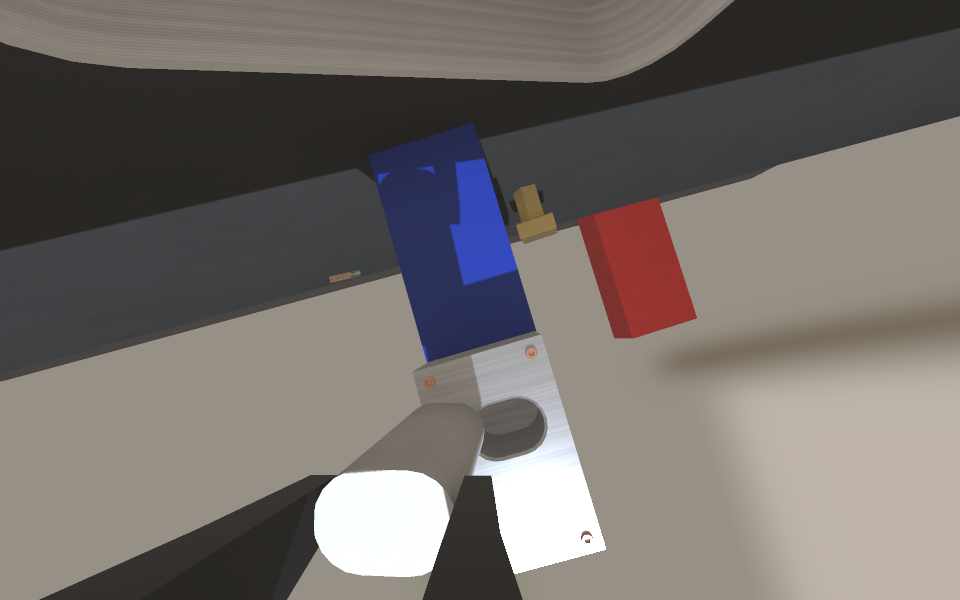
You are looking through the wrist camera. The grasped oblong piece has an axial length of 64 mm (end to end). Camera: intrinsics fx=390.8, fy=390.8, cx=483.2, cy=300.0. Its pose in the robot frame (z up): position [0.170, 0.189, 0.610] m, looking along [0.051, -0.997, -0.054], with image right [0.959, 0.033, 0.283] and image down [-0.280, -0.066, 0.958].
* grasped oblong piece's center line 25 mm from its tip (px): (430, 453)

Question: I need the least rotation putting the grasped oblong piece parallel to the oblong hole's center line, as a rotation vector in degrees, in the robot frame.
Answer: [2, 0, -1]

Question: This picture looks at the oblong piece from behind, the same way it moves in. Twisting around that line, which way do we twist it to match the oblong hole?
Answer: Counterclockwise.

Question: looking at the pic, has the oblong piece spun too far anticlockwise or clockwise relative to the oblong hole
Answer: clockwise

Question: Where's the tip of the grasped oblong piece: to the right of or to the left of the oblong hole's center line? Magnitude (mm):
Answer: 21.3 mm left

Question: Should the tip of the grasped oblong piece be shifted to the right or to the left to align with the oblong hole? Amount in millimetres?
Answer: 21.3 mm right

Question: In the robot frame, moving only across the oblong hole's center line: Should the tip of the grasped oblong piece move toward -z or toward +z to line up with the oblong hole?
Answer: +z

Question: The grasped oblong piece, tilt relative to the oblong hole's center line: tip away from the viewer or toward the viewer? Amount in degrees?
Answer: 1° away
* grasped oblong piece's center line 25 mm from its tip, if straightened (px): (432, 455)

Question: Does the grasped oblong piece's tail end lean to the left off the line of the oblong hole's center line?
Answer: yes

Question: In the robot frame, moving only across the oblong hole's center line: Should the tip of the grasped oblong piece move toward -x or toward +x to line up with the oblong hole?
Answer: +x
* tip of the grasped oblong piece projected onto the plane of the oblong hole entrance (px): (448, 423)
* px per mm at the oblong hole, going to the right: 2.7
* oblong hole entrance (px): (507, 428)
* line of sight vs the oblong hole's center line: 16°
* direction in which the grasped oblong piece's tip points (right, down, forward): [0.08, 0.07, 0.99]

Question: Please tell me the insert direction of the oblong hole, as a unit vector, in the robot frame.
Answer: [0.09, -1.00, 0.00]
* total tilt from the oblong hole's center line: 2°
